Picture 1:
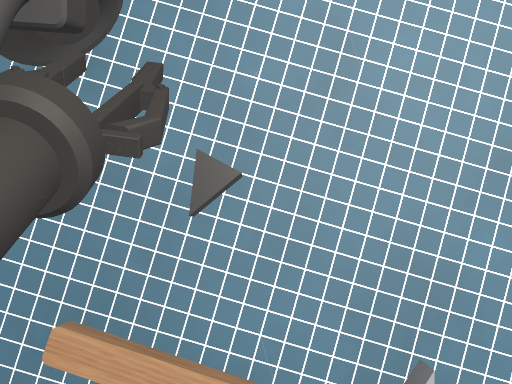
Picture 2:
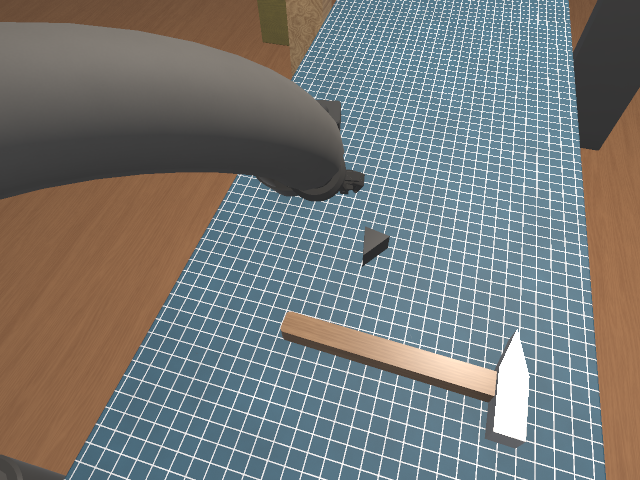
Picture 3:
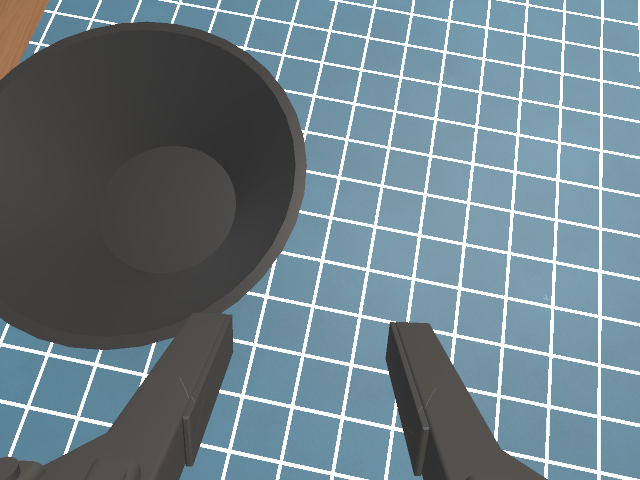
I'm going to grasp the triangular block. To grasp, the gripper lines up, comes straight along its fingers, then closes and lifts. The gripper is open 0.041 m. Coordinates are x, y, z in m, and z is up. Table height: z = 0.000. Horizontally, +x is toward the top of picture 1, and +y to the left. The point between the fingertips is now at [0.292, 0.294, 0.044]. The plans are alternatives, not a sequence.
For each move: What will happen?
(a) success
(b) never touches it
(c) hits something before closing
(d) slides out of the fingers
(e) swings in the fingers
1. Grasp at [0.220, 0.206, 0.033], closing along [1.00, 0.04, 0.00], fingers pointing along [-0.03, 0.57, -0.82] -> b
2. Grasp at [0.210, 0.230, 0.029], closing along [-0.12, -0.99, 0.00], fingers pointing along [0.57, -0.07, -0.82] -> d
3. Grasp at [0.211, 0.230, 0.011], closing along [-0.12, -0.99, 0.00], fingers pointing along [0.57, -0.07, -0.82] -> a
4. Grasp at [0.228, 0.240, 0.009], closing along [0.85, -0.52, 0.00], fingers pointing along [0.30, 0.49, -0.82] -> c
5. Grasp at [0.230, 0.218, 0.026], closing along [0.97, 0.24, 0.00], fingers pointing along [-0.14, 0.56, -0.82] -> d
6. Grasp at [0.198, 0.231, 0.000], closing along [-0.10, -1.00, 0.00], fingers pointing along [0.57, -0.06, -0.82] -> c
